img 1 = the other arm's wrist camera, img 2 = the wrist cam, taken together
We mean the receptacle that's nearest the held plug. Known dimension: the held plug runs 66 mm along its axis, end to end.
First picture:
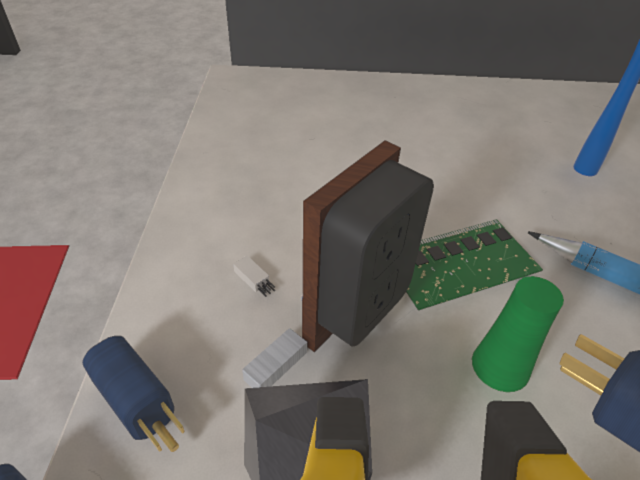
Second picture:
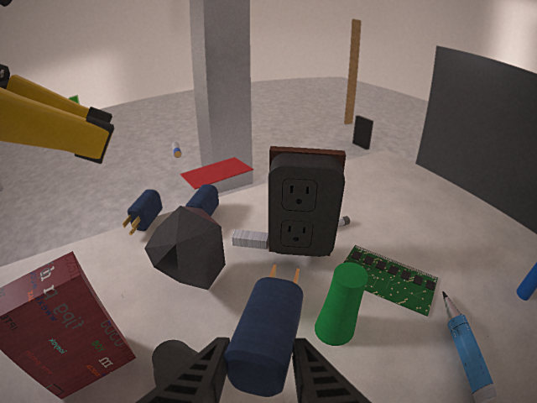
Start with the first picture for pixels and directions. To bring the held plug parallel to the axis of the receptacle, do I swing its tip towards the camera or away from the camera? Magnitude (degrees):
10° towards
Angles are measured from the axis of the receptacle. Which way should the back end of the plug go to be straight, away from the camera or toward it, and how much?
Away from the camera, 10 degrees.
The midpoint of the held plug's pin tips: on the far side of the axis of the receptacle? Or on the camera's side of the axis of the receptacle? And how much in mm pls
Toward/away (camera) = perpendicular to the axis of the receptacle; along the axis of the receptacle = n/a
3.3 mm to the camera's side
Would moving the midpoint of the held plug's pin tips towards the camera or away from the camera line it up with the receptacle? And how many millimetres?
3.3 mm away
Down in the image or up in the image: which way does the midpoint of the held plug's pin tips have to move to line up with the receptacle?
up
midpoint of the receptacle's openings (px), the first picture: (391, 247)
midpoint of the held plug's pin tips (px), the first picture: (566, 356)
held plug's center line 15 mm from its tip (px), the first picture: (603, 378)
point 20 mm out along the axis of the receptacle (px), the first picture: (426, 267)
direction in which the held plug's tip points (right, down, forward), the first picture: [-0.68, -0.44, 0.58]
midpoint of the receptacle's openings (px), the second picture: (299, 195)
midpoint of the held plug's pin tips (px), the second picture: (285, 277)
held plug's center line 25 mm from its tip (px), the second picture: (275, 309)
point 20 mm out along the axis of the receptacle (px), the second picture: (298, 209)
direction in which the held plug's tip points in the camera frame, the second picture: [0.23, -0.42, 0.88]
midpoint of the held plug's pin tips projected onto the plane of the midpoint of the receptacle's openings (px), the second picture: (293, 194)
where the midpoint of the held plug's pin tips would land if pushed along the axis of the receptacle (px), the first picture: (386, 251)
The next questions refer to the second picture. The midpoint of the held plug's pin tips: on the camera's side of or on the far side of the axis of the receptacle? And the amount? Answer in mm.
0.4 mm to the camera's side
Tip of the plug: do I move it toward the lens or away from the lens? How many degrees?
Toward the lens, 7°
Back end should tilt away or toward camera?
away
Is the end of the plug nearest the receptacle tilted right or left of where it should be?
right
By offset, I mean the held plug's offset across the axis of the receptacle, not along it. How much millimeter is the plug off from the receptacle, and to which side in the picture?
4.5 mm to the left
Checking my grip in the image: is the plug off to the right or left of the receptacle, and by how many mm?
Left, 4.5 mm
